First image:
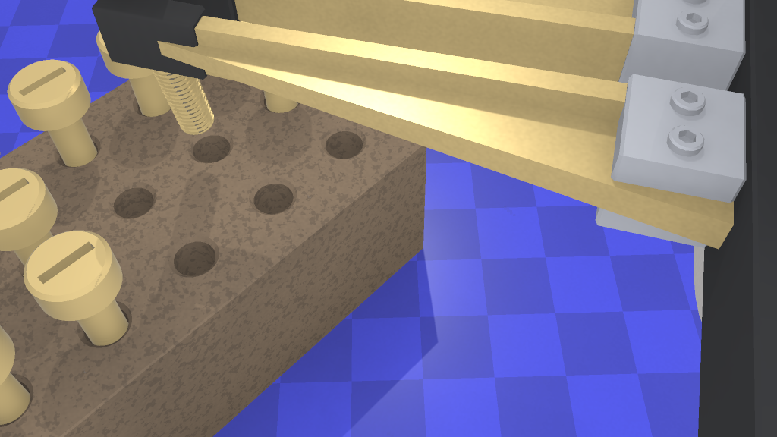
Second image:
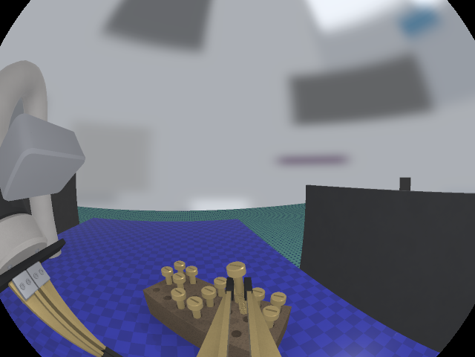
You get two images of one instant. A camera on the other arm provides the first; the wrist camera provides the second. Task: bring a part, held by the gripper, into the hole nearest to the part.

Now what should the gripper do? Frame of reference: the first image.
Tilt the part's upper end 5° right and 6° to the far side, pivoting on its tip. Shift the part 1.3 mm right and 3.1 mm to the far side. Then push it straight in.
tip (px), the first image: (197,121)
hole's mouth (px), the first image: (210,146)
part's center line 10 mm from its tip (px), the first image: (184,92)
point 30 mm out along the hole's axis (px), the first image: (181,45)
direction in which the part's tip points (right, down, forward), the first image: [0.06, 0.49, 0.87]
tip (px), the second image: (244,311)
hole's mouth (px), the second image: (247,318)
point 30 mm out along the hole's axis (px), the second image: (248,297)
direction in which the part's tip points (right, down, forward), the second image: [0.14, 0.99, -0.02]
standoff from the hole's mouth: 11.7 mm
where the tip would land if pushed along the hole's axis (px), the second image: (244,319)
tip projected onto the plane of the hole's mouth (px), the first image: (208,156)
